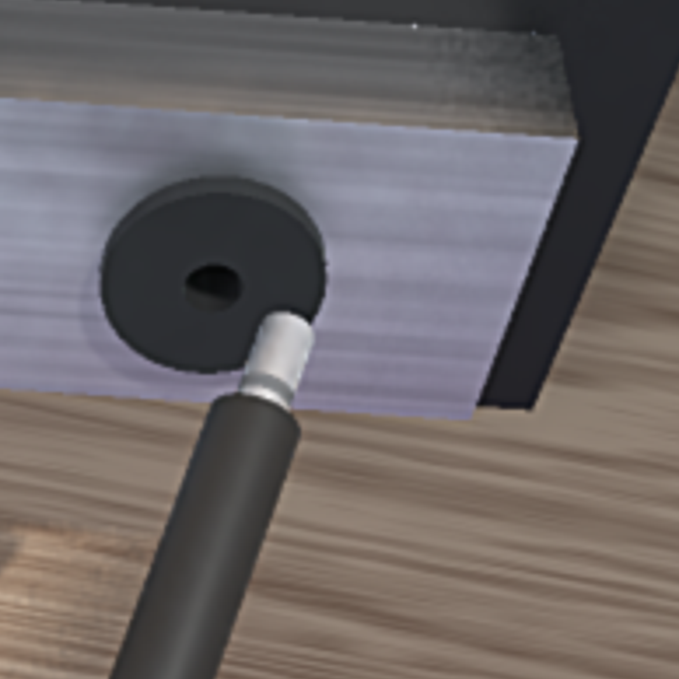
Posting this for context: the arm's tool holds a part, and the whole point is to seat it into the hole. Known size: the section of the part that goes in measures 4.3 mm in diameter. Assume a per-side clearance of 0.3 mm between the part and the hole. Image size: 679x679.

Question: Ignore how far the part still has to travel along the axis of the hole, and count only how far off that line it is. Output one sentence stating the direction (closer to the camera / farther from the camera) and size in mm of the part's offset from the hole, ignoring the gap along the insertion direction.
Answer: The part is 1 mm closer to the camera.
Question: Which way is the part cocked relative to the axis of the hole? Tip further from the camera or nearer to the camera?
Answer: Nearer
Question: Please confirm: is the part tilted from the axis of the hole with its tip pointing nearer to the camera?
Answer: Yes
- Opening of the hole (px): (212, 288)
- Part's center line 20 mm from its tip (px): (210, 545)
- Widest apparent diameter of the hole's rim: 61 px
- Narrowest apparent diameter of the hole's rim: 48 px
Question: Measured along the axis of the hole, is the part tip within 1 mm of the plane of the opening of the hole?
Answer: No
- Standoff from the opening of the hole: 6 mm
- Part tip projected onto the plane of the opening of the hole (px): (285, 276)
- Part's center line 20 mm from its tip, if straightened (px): (297, 523)
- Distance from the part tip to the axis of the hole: 6 mm
